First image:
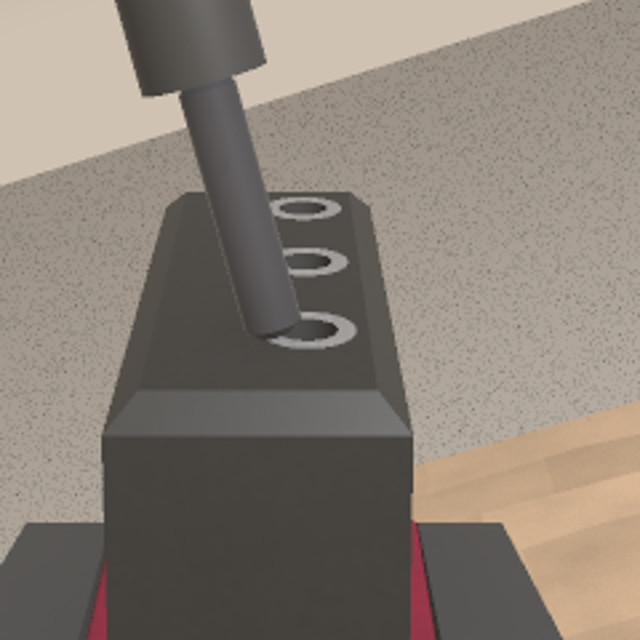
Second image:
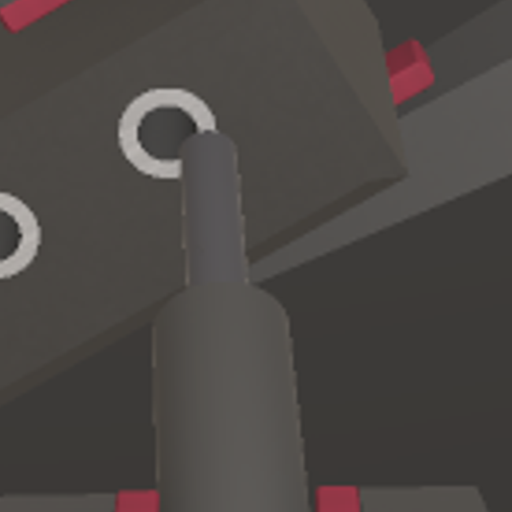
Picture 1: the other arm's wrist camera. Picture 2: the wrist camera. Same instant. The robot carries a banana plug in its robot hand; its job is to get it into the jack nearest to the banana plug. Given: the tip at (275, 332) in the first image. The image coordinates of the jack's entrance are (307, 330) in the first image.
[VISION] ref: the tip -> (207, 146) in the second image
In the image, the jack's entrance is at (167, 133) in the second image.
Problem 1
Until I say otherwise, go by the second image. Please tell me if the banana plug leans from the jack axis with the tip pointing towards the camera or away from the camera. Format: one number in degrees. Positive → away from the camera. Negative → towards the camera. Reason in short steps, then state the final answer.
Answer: Tip at (207, 146)
30 mm back along its center line: (231, 481)
If it were straight, that would be at (204, 364)
The difference has a component of 126.9 px away from the camera
At about 15.39 px/mm, that's 126.9 / 15.39 = 8.2 mm
Its back end leans asin(8.2 / 30) = 16° that way, so its tip points towards the camera
So: -16
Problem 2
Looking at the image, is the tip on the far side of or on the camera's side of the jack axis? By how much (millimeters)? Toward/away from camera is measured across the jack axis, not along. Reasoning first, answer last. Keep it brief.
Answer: The second image: tip at (207, 146), jack at (167, 133)
The first image: tip at (275, 332), jack at (307, 330)
Let g be the gap along the axis, d the offset away from the second image's camera, and s the offset to the right in the second image
s ≈ 2.8 mm
In the second image it looks 0.8 mm out along the axis: 0.4 g + 0.92 d - 0.02 s = 0.8
In the first image it looks -0.2 mm out along the axis: 0.93 g + 0.2 d - 0.3 s = -0.2
Solving: g = 0.5 mm, d = 0.7 mm
So: far side, 0.7 mm
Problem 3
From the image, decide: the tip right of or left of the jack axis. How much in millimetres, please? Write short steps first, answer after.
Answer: Tip at (207, 146), jack at (167, 133)
Gap along the axis ≈ 0.5 mm
Pushed straight in, it lands at (207, 143)
Its miss has a component of 40.1 px right
Scale that way ≈ 14.14 px/mm
Offset = 40.1 / 14.14 = 2.8 mm
So: right, 2.8 mm
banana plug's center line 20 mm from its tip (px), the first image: (196, 50)
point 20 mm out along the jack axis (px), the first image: (307, 47)
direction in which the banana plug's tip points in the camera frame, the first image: [0.26, 0.96, 0.10]
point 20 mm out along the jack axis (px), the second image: (159, 265)
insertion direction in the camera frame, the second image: [-0.03, -0.28, 0.96]
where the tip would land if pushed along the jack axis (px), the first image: (275, 340)
